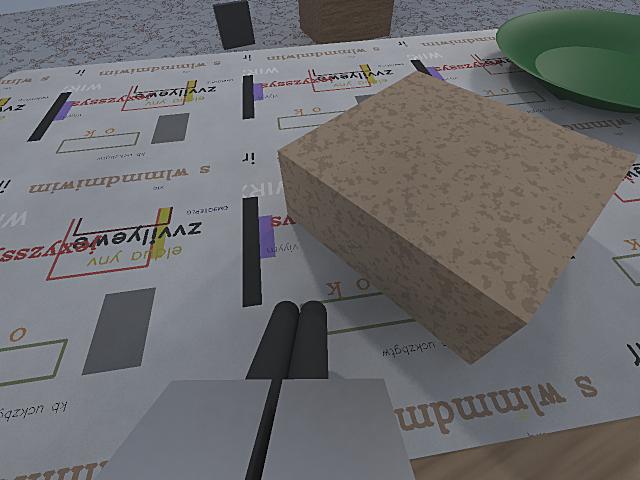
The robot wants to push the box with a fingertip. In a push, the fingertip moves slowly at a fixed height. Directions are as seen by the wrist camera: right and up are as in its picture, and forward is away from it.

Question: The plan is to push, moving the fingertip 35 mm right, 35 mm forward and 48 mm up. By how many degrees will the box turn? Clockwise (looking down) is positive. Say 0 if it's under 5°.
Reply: 13

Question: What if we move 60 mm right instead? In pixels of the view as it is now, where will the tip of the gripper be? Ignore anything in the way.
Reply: (453, 325)
